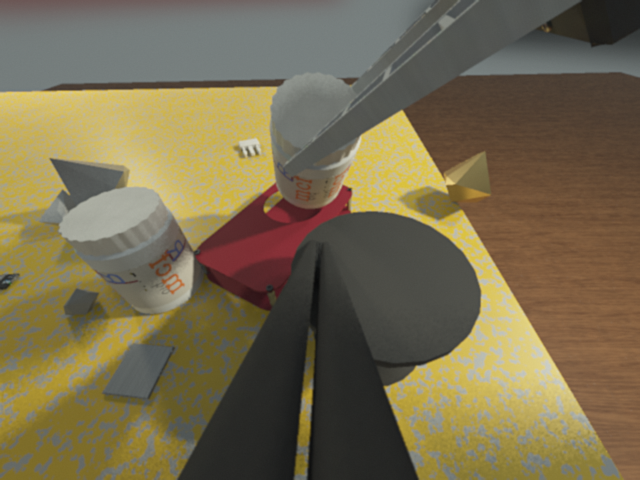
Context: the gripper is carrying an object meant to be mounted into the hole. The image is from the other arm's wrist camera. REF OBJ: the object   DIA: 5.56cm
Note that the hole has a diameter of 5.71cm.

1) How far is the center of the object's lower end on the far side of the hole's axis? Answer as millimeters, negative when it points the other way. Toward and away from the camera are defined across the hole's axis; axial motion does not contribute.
-8
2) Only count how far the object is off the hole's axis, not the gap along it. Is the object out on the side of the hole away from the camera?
No
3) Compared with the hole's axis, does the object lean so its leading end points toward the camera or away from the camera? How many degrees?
31 degrees away
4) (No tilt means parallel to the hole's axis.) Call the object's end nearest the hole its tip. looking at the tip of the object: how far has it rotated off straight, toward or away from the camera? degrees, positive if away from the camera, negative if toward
+31°
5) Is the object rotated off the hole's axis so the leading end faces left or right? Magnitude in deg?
5 degrees left
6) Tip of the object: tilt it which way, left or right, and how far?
5° to the right
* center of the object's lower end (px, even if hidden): (308, 178)
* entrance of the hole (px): (293, 203)
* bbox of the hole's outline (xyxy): [263, 186, 323, 222]
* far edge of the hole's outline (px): (292, 186)
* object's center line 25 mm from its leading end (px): (311, 162)
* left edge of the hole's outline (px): (263, 205)
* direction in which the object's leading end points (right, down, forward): [-0.12, 0.25, 0.96]
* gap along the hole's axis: 30 mm
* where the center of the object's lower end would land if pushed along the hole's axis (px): (310, 206)
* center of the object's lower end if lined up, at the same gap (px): (290, 175)
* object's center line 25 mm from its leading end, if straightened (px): (306, 150)
